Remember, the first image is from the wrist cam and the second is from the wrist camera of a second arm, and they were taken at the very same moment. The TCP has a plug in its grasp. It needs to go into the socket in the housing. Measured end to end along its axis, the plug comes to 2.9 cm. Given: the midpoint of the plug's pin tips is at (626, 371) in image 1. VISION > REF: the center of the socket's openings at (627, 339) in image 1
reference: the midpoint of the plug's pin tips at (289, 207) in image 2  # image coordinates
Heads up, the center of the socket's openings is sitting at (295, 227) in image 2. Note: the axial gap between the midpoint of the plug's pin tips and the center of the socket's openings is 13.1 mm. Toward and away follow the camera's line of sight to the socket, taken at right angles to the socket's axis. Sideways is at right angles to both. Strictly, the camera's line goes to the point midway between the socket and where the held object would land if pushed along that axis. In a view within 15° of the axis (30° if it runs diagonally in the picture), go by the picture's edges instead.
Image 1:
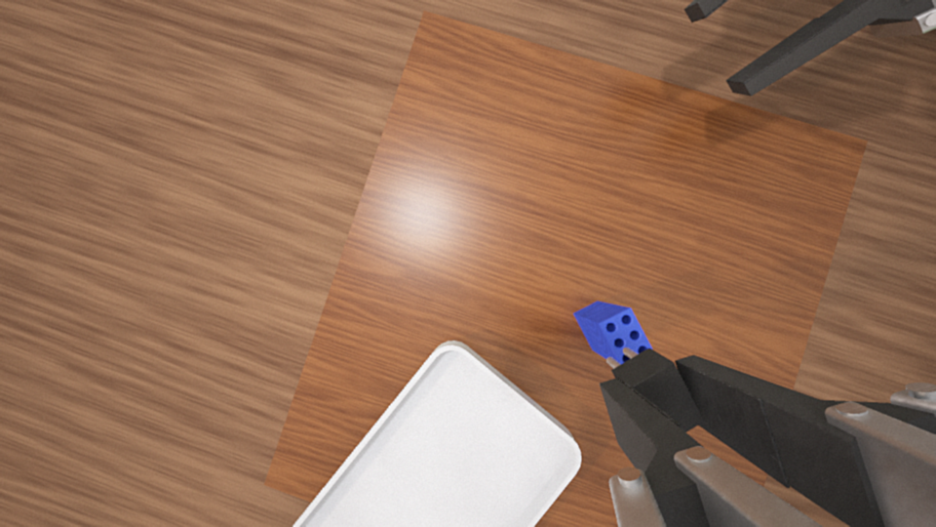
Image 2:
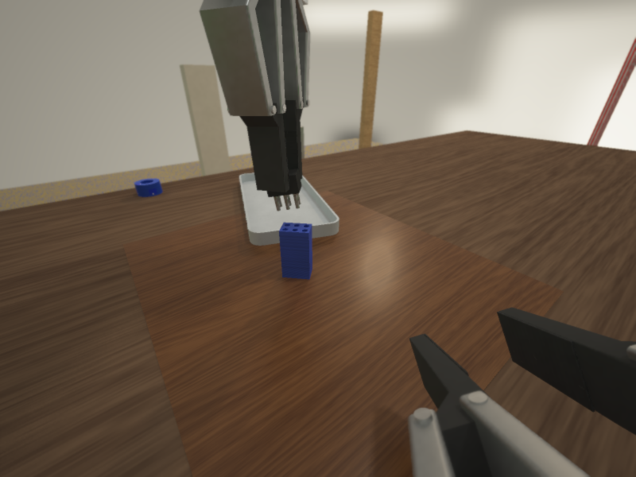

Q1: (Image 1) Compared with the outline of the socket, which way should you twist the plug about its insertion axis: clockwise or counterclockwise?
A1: Twist it clockwise.
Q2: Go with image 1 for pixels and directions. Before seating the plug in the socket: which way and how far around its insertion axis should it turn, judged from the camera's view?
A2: clockwise 3°
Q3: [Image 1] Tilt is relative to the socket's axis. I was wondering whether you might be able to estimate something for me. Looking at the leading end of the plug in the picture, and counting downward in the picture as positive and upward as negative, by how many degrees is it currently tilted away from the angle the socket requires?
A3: -5°
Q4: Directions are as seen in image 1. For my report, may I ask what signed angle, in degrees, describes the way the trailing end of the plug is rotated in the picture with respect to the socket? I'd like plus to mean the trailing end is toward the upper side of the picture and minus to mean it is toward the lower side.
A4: -5°
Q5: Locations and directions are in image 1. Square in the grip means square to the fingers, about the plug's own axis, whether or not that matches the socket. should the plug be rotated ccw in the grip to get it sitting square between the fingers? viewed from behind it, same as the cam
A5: no
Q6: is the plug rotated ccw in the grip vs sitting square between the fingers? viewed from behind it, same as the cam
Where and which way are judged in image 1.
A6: yes
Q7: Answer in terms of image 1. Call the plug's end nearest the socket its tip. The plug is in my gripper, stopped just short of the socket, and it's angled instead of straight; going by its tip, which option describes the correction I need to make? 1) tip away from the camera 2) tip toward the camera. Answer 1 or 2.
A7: 1
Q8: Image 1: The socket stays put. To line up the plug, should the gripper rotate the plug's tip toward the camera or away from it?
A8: Rotate the tip 8° away from the camera.
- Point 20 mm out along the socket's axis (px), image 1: (648, 348)
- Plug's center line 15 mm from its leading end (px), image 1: (646, 387)
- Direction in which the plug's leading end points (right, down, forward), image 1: [-0.05, -0.10, 0.99]
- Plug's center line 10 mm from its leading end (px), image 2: (286, 195)
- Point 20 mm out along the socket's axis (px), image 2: (294, 204)
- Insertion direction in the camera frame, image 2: [0.00, 0.87, 0.49]
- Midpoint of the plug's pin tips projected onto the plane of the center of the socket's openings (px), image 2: (289, 221)
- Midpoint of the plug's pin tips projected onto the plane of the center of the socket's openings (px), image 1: (614, 363)
